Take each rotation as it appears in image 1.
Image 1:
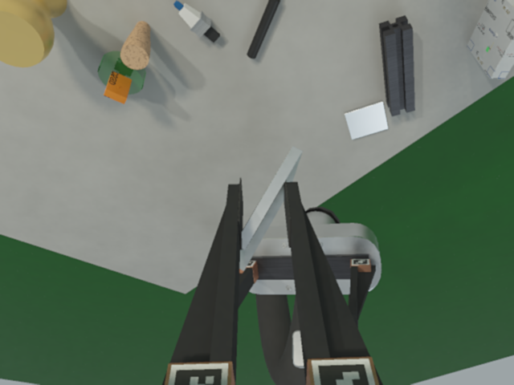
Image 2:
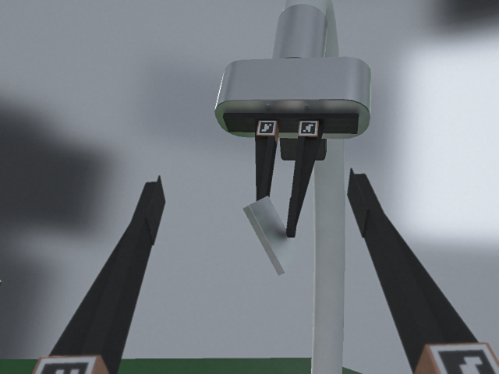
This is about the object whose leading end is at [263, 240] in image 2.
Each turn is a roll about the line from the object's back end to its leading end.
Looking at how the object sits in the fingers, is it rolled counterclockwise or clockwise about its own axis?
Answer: clockwise
